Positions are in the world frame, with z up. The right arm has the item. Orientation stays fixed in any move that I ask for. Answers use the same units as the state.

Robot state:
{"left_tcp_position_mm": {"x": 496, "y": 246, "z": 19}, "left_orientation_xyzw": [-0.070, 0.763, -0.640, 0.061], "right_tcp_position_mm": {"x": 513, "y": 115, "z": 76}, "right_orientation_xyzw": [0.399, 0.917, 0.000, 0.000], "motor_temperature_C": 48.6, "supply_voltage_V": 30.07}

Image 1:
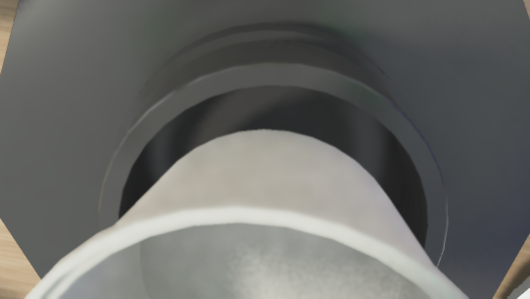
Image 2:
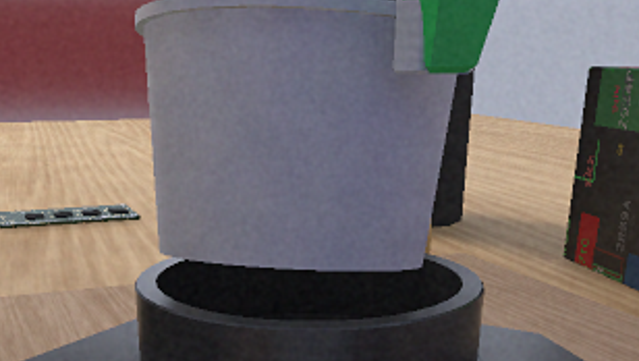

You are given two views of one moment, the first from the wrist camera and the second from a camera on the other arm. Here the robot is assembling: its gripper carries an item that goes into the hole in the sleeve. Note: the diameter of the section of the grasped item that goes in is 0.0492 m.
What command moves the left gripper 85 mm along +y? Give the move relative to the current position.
{"x": 0, "y": 85, "z": 0}

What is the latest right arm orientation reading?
[0.399, 0.917, 0.000, 0.000]

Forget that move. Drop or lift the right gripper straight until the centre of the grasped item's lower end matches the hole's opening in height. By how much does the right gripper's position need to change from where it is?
{"x": 0, "y": 0, "z": -4}
